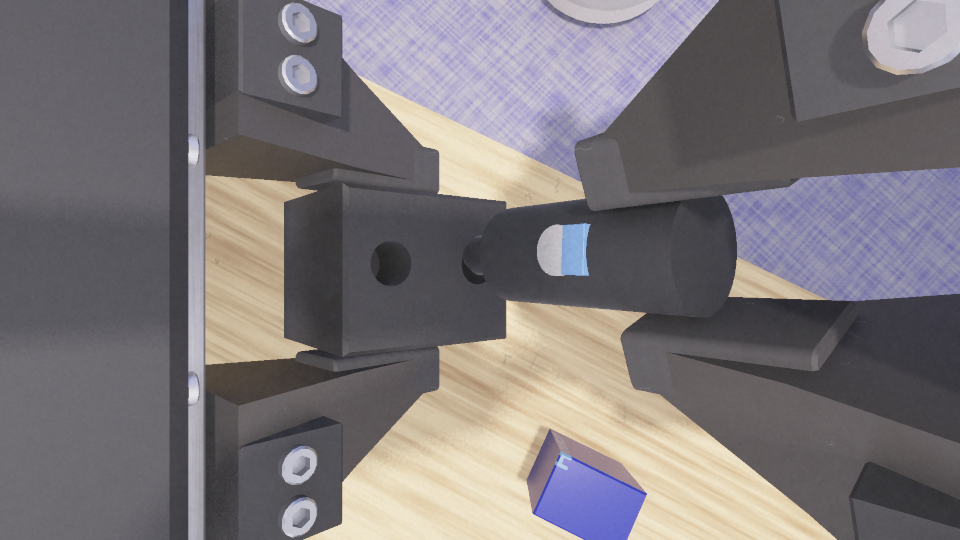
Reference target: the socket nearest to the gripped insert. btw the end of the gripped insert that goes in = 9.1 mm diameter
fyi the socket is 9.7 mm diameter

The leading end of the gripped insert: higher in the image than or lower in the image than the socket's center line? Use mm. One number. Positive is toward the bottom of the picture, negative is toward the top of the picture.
-2
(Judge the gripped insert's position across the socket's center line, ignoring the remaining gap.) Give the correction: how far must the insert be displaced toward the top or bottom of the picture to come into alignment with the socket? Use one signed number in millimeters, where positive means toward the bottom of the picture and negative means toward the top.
+2 mm
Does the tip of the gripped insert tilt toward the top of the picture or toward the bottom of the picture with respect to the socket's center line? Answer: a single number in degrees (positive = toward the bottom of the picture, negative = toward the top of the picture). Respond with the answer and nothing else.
-0.6
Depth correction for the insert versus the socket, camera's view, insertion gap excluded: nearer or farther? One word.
farther
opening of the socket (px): [477, 264]
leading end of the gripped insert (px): [472, 255]
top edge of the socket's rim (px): [477, 244]
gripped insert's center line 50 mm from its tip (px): [669, 251]
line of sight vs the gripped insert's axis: 38.1°
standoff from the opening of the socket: 2 mm
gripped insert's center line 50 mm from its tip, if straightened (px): [669, 248]
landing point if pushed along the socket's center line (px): [466, 255]
